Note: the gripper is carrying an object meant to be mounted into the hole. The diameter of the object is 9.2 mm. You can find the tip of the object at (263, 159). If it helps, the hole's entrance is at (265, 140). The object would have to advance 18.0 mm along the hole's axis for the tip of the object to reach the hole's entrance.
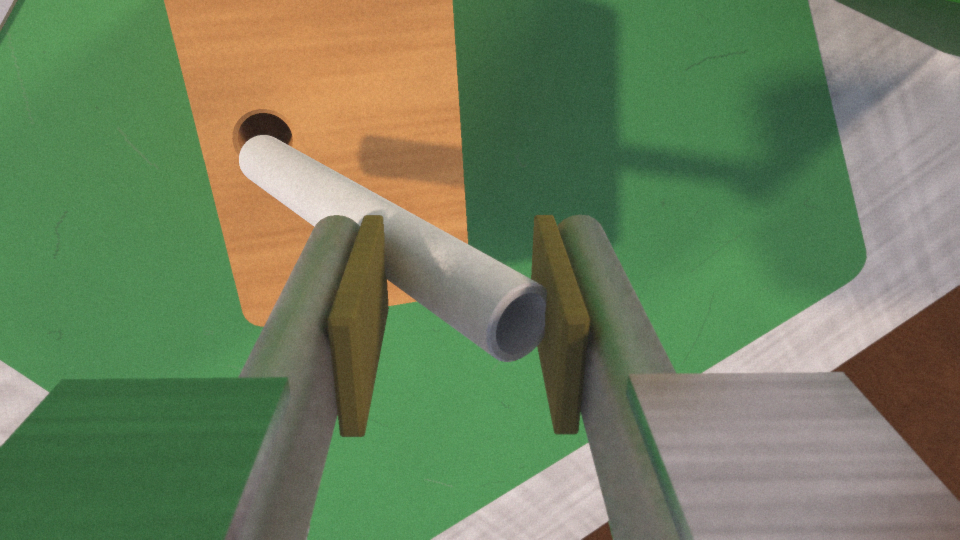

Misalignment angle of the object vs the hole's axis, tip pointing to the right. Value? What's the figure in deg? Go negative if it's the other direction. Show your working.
Tip at (263, 159)
50 mm back along its center line: (398, 245)
If it were straight, that would be at (245, 275)
The difference has a component of 155.4 px to the right
At about 8.01 px/mm, that's 155.4 / 8.01 = 19.4 mm
Its rear end leans asin(19.4 / 50) = 23° that way, so its tip points to the left
=> -23
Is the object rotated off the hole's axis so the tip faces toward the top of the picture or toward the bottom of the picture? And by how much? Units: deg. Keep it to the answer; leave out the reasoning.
0°
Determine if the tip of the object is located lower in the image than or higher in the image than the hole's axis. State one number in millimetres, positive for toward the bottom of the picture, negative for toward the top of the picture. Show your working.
Tip at (263, 159), hole at (265, 140)
Gap along the axis ≈ 18.0 mm
Pushed straight in, it lands at (267, 135)
Its miss has a component of 5.1 px toward the top of the picture
Scale that way ≈ 4.67 px/mm
Offset = 5.1 / 4.67 = 1.1 mm
=> -1.1
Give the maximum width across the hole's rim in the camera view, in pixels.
56 px
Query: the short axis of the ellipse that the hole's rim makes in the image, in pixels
51 px
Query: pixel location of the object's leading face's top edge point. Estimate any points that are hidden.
(259, 135)
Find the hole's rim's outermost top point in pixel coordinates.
(261, 114)
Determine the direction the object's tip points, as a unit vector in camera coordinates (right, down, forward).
[-0.60, -0.35, 0.72]
